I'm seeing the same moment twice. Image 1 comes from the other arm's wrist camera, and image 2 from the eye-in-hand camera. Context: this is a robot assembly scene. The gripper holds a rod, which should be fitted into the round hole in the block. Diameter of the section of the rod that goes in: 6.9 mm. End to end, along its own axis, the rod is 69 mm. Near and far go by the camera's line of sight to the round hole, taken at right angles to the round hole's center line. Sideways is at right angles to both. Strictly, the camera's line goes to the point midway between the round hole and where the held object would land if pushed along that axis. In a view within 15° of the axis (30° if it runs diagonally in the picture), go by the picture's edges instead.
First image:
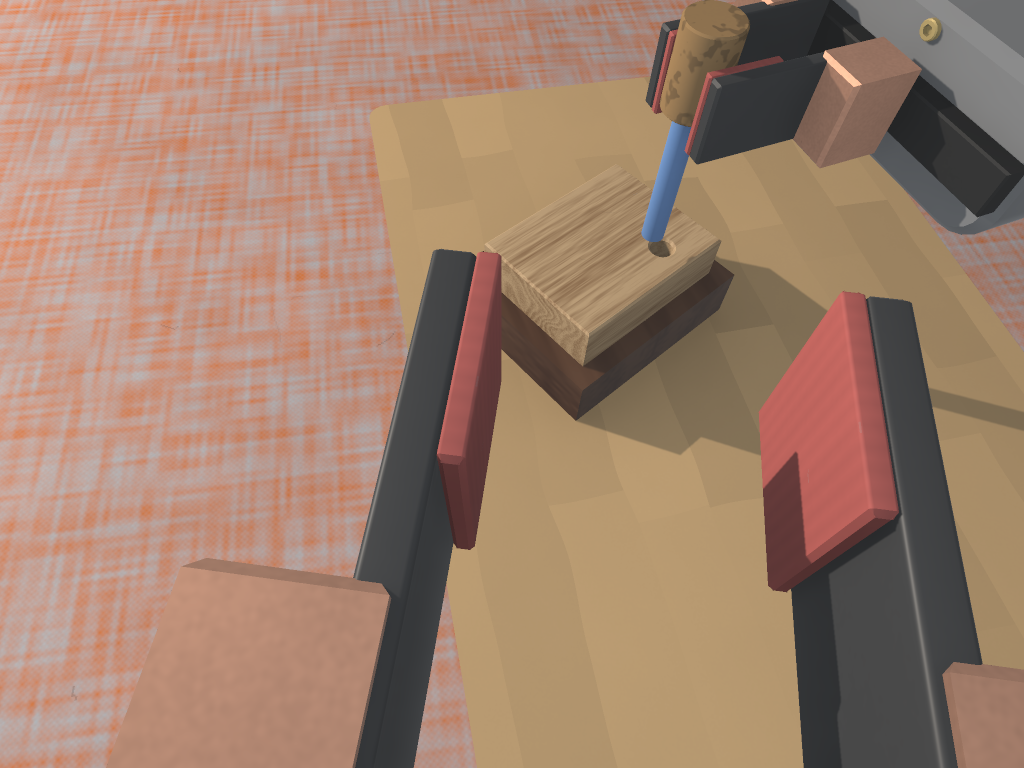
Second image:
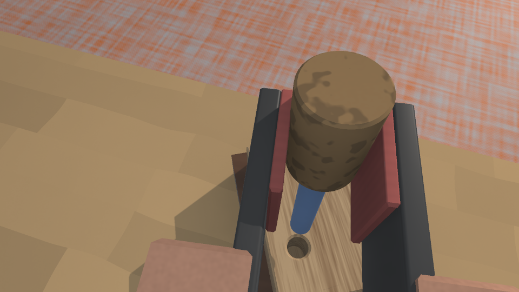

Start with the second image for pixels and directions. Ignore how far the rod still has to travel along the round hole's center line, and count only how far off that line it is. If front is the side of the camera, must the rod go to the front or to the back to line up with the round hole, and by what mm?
To the front, 5 mm.

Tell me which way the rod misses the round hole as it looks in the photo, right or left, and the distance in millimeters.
Left, 2 millimeters

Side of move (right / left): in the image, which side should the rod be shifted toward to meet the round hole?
Right

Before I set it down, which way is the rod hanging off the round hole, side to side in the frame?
Left
